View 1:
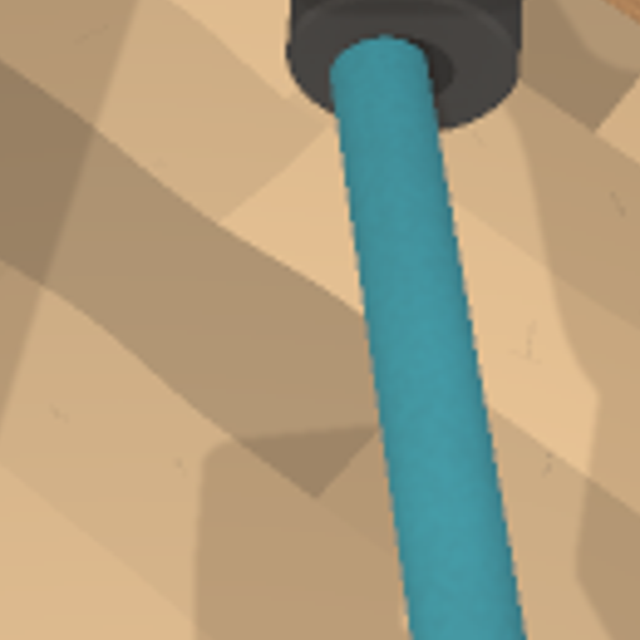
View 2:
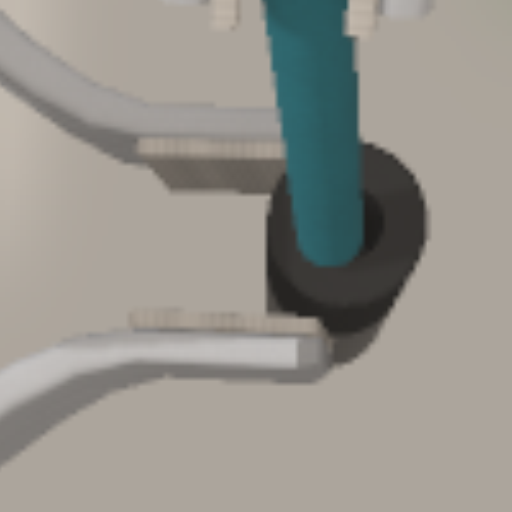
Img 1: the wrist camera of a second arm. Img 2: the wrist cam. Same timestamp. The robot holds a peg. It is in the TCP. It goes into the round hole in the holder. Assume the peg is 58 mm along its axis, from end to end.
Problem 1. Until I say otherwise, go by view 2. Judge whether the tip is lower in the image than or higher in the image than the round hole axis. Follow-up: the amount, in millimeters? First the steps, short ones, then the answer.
Tip at [330, 238], round hole at [347, 222]
Gap along the axis ≈ 0.6 mm
Pushed straight in, it lands at [330, 239]
Its miss has a component of 16.9 px toward the bottom of the picture
Scale that way ≈ 11.2 px/mm
Offset = 16.9 / 11.2 = 1.5 mm
Answer: lower, 1.5 mm
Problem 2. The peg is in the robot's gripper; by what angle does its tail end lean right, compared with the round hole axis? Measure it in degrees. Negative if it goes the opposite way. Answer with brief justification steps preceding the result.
Tip at [330, 238]
30 mm back along its center line: [315, 79]
If it were straight, that would be at [348, 160]
The difference has a component of 32.6 px left
At about 13.74 px/mm, that's 32.6 / 13.74 = 2.4 mm
Its tail end leans asin(2.4 / 30) = 5° that way, so its tip points right
Answer: -5
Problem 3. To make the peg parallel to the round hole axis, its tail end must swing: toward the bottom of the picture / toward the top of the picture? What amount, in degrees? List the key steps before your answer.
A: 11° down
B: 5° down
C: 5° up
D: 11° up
Tip at [330, 238]
30 mm back along its center line: [315, 79]
If it were straight, that would be at [348, 160]
The difference has a component of 83.5 px toward the top of the picture
At about 14.2 px/mm, that's 83.5 / 14.2 = 5.9 mm
Its tail end leans asin(5.9 / 30) = 11° that way, so its tip points toward the bottom of the picture
Answer: A
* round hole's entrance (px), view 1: [402, 70]
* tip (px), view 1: [377, 61]
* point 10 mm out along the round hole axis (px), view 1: [391, 209]
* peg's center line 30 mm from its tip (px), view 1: [445, 495]
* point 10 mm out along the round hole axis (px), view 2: [353, 199]
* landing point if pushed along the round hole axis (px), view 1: [377, 53]
